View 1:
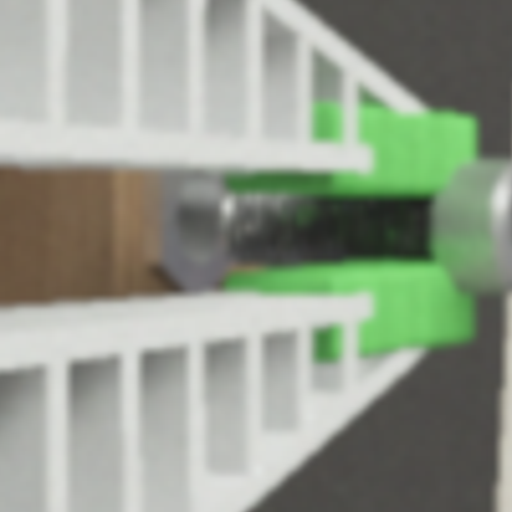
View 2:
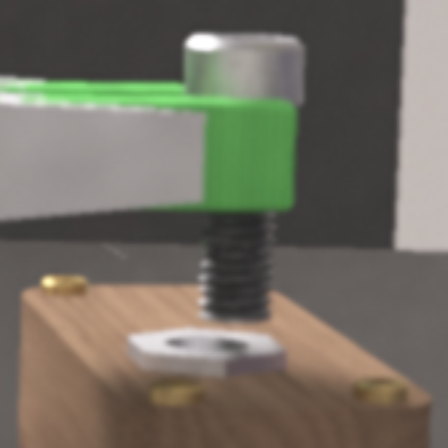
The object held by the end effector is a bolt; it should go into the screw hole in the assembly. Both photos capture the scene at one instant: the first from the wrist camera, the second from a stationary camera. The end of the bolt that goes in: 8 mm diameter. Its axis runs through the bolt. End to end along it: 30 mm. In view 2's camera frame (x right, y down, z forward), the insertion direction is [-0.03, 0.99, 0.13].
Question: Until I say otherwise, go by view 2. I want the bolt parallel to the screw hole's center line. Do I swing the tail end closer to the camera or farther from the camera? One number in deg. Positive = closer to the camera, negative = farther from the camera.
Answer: 0

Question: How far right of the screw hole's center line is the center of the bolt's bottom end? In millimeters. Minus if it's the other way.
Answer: 2.9
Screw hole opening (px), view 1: (199, 216)
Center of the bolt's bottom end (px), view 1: (238, 227)
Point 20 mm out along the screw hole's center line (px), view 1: (388, 216)
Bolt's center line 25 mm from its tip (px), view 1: (477, 228)
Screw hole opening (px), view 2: (207, 343)
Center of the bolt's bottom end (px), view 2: (235, 318)
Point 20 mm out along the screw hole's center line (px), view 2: (213, 155)
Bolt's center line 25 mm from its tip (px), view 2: (243, 82)
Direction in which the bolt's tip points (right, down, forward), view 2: [-0.03, 0.99, 0.13]
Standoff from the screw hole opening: 2.8 mm
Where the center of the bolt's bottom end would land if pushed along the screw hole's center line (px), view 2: (234, 345)
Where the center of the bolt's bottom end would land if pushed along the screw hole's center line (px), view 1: (212, 227)
